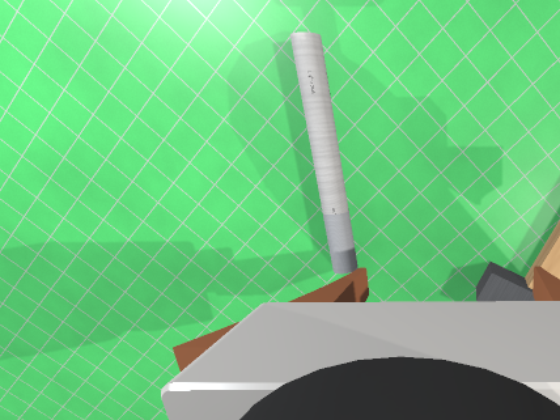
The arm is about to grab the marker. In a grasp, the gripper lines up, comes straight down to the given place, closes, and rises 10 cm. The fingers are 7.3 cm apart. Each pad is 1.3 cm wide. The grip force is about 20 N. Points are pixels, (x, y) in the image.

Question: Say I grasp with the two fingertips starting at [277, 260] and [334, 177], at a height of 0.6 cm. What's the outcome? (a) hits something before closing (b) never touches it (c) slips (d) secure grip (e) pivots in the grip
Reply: a
